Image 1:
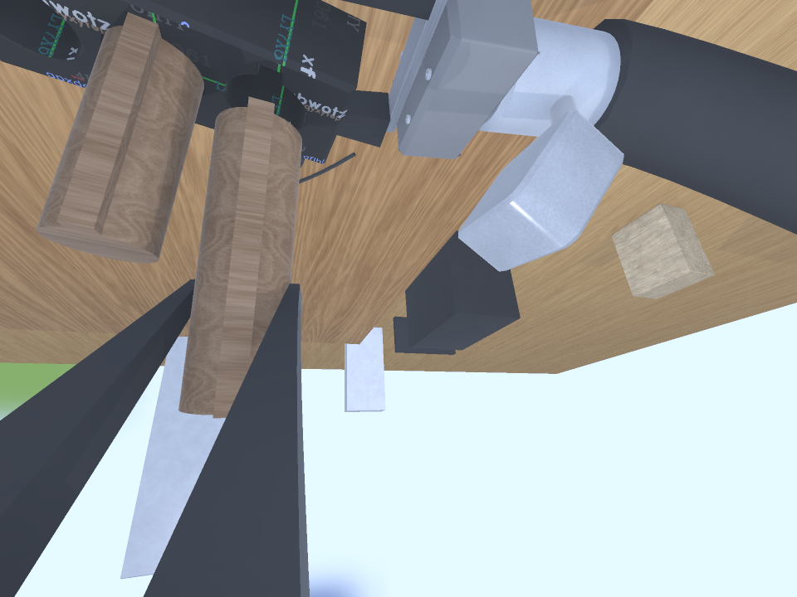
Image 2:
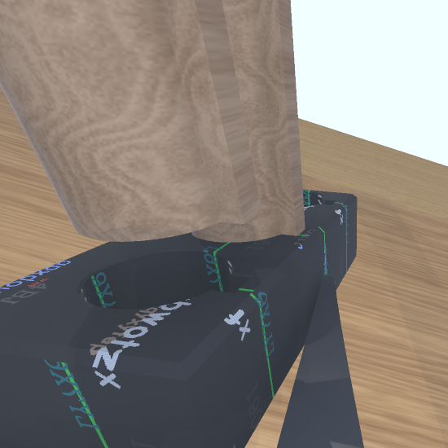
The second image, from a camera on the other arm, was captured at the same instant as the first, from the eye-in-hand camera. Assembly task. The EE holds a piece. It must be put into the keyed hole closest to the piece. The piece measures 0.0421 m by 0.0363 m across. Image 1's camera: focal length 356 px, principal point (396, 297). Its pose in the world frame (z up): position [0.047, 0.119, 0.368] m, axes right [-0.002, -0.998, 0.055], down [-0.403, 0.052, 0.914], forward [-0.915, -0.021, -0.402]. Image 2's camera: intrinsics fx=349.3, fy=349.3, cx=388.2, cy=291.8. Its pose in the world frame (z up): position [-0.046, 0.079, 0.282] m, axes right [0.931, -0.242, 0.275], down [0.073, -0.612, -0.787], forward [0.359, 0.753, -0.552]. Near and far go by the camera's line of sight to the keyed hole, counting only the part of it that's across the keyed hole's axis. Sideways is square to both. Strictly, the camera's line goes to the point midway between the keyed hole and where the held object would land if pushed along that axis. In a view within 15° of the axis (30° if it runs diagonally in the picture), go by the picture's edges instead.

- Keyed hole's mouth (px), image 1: (266, 107)
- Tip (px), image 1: (260, 135)
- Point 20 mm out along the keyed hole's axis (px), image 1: (258, 144)
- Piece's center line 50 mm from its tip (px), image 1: (249, 241)
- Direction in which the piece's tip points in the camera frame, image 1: [0.03, -0.99, 0.17]
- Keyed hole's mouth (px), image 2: (162, 273)
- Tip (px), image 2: (163, 210)
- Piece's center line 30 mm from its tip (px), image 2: (114, 71)
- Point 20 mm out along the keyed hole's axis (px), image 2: (142, 203)
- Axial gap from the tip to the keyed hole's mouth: 19 mm
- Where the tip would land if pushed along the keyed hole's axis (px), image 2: (180, 276)
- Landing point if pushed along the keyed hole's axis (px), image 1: (268, 99)

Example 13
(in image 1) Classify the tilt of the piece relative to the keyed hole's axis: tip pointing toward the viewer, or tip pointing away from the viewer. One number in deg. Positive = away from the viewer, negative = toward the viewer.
-1

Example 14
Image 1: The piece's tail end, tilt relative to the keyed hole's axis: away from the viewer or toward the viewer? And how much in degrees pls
Away, 1°

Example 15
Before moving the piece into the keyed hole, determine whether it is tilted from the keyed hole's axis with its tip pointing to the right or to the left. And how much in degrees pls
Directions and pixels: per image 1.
Left, 5°

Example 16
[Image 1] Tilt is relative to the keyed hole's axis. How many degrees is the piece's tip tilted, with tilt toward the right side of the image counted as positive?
-5°

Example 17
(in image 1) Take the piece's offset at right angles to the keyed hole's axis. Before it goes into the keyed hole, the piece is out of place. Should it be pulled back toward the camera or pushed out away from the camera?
Pushed out

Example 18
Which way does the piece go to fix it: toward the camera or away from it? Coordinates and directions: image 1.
Away from the camera, 6 mm.
